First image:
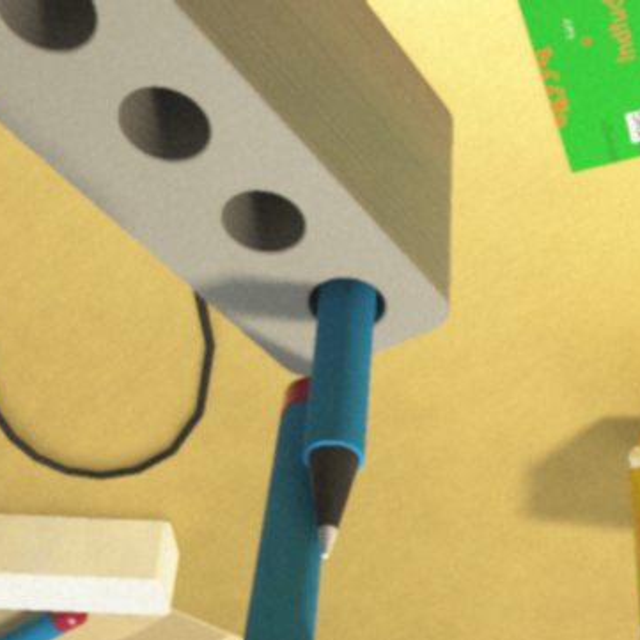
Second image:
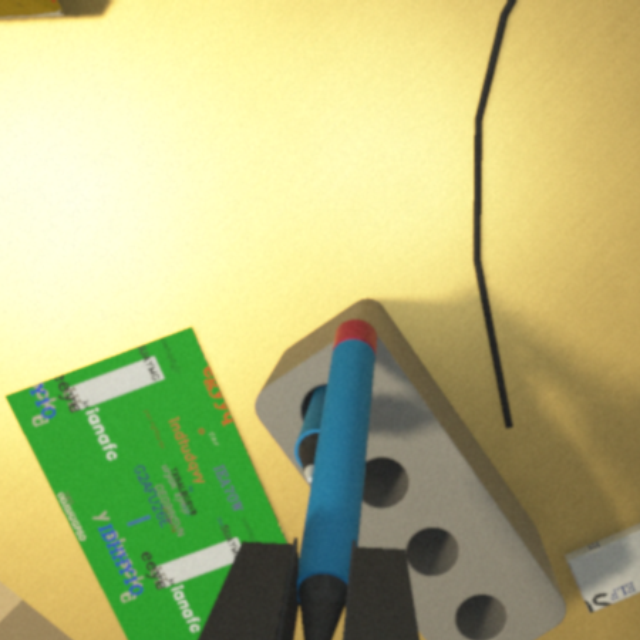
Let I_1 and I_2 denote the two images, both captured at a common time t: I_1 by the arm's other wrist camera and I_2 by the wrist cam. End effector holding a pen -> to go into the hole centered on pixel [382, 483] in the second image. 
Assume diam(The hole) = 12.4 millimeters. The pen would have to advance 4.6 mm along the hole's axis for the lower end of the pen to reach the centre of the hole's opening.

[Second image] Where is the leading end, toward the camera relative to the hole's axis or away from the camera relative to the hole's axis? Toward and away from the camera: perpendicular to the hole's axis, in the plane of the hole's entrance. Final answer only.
Toward
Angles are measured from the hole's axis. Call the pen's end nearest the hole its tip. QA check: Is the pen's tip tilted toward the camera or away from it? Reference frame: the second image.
The tip is tilted 21° toward the camera.
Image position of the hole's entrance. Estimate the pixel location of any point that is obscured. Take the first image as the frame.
(263, 223)
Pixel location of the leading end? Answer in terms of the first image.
(310, 396)
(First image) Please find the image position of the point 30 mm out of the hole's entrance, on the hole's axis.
(239, 382)
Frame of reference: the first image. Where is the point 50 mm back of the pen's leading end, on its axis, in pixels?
(285, 585)
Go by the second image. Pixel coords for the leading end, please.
(356, 334)
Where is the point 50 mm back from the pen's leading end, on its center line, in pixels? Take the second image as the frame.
(337, 488)
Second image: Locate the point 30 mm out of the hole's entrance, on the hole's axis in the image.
(379, 534)
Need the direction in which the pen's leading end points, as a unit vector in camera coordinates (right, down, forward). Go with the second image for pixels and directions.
[-0.02, -0.57, 0.82]
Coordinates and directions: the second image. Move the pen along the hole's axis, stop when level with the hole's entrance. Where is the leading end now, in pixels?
(357, 331)
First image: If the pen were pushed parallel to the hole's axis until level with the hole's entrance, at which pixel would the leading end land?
(312, 376)
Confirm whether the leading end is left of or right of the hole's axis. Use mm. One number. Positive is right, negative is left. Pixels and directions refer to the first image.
+11
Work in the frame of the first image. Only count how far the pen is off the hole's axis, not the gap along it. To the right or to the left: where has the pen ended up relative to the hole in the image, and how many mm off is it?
To the right, 11 mm
